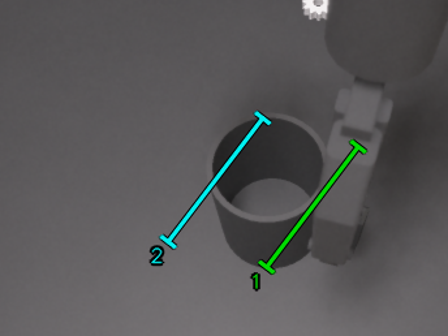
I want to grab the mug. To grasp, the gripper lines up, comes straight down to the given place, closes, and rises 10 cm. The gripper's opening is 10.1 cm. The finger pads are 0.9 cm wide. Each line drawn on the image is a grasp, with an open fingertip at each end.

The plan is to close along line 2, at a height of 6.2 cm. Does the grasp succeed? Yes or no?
No
